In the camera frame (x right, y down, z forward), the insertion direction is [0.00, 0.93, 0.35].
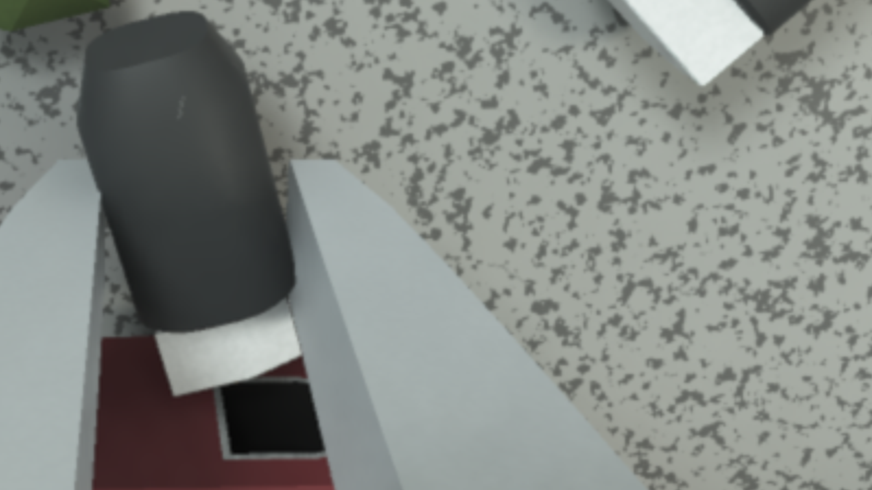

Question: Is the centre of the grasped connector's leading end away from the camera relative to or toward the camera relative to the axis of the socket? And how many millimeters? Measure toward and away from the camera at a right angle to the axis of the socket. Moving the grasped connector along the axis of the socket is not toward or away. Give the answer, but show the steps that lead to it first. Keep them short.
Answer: Tip at [234, 347], socket at [292, 416]
Gap along the axis ≈ 3.7 mm
Pushed straight in, it lands at [233, 375]
Its miss has a component of 37.3 px away from the camera
Scale that way ≈ 4.66 px/mm
Offset = 37.3 / 4.66 = 8.0 mm
=> away, 8.0 mm
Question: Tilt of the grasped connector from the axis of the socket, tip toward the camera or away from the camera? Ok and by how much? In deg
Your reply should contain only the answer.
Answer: away, 5°
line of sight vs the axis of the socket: 59°
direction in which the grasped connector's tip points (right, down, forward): [0.27, 0.88, 0.39]
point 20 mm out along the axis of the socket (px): [300, 247]
